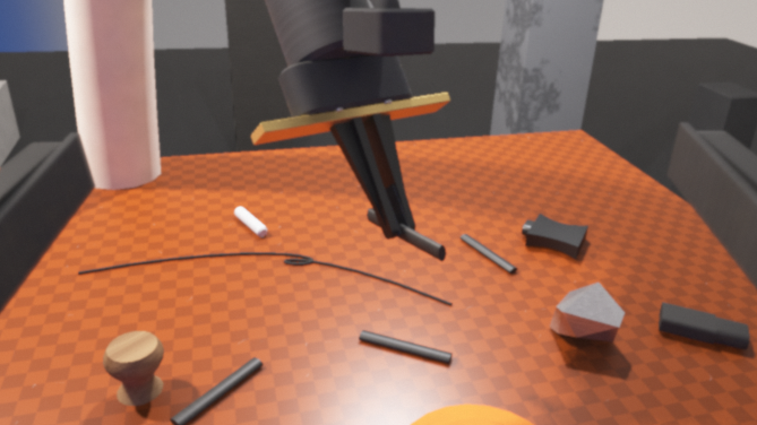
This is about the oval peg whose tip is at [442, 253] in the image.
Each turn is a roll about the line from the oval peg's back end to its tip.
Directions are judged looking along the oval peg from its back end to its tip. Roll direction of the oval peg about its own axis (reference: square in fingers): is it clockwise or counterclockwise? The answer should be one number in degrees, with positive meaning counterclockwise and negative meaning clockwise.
-8.0

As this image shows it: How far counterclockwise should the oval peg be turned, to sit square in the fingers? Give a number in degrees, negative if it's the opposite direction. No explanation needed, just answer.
-8.0

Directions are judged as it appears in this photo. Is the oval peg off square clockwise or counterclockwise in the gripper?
Counterclockwise
